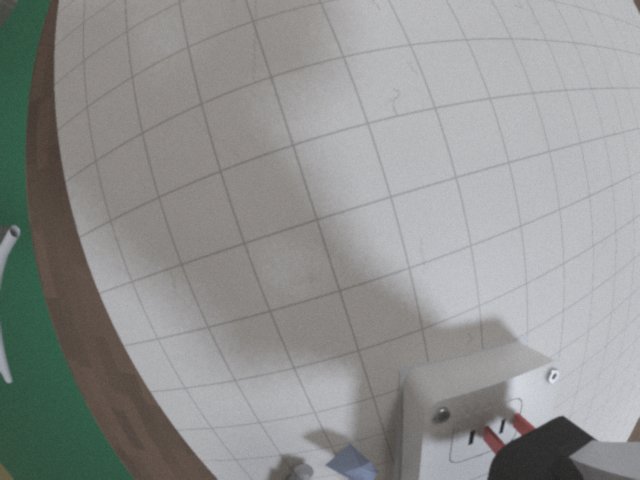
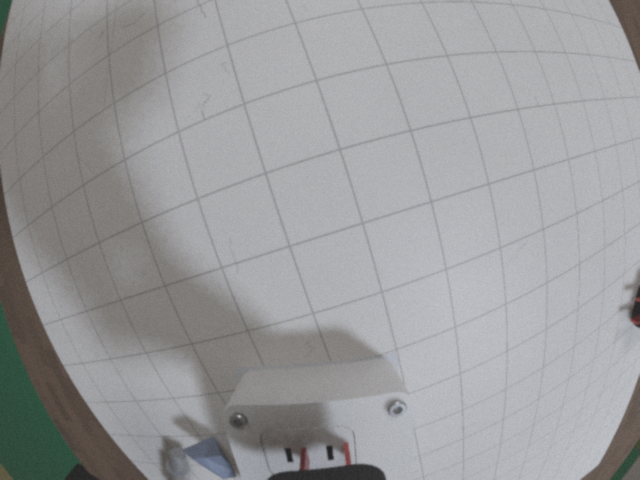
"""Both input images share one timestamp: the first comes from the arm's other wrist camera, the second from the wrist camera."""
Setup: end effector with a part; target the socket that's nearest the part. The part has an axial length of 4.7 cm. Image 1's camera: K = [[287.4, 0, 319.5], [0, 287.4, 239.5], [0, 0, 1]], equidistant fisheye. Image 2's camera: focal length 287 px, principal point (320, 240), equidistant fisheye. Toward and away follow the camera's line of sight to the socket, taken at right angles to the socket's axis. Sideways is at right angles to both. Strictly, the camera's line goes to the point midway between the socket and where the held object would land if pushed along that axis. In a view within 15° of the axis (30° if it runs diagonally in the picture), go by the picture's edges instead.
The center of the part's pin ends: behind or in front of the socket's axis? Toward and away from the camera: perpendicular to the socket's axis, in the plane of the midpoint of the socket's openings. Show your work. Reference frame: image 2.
Image 2: tip at (326, 451), socket at (309, 454)
Image 1: tip at (500, 425), socket at (487, 432)
Let g be the gap along the axis, d the offset away from image 2's camera, and s the offset to the right in image 2
s ≈ 5.1 mm
In image 2 it looks -1.2 mm out along the axis: 0.69 g + 0.73 d - 0.03 s = -1.2
In image 1 it looks 4.9 mm across the axis (right is positive): -0.66 d + 0.75 s = 4.9
Solving: g = 0.2 mm, d = -1.6 mm
So: In front
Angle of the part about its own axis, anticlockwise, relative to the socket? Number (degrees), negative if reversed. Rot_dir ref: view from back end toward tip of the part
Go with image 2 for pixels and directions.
3
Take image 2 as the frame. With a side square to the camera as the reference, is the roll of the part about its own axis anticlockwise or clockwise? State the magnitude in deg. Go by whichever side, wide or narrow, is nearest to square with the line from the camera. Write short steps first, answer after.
Across its tip, its midline runs from (303, 453) to (349, 448)
Square to the camera, that would run from (302, 451) to (349, 450)
So it's rolled about 8° anticlockwise
So: Anticlockwise, 8 degrees
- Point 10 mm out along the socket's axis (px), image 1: (501, 448)
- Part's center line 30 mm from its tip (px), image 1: (548, 475)
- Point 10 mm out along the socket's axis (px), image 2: (308, 476)
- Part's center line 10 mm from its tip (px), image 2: (326, 473)
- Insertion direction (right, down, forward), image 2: [0.00, -0.01, 1.00]
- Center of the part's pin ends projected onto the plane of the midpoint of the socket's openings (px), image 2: (326, 451)
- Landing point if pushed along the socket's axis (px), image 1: (500, 425)
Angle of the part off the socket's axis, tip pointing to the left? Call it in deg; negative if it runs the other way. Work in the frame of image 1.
0
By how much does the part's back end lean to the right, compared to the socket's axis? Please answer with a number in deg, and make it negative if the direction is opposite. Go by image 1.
0
